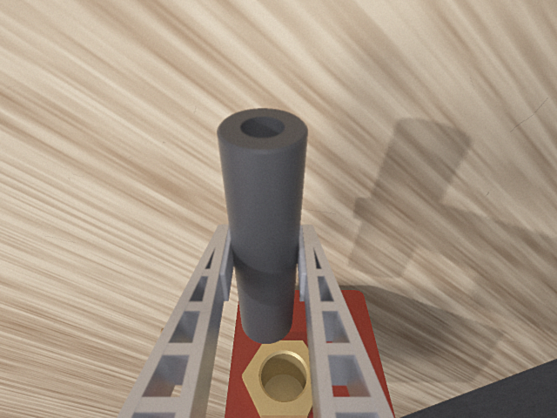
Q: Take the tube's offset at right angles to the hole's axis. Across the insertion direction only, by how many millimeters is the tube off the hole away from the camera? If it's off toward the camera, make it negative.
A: +7.2 mm

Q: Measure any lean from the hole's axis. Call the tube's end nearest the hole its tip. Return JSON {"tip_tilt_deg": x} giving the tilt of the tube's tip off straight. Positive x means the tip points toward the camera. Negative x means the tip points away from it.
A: {"tip_tilt_deg": -5}

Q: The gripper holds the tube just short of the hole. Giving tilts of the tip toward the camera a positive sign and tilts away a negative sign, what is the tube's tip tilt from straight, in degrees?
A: -5°

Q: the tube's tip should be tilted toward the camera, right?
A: yes

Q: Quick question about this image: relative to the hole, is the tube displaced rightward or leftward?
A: It's displaced leftward.

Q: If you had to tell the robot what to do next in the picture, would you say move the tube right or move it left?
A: I'd say move it right.

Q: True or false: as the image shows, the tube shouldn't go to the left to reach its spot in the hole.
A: True
